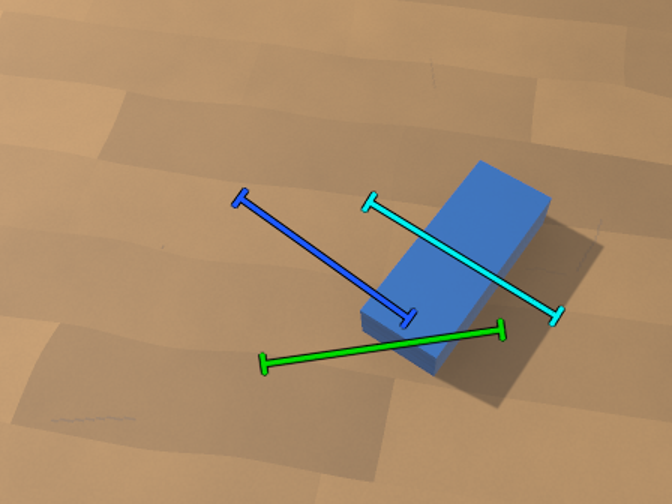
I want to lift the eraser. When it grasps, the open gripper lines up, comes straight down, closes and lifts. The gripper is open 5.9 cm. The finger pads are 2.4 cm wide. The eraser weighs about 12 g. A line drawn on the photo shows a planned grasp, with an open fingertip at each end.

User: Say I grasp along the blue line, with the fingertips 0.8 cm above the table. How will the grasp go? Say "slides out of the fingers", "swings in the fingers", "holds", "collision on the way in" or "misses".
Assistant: collision on the way in
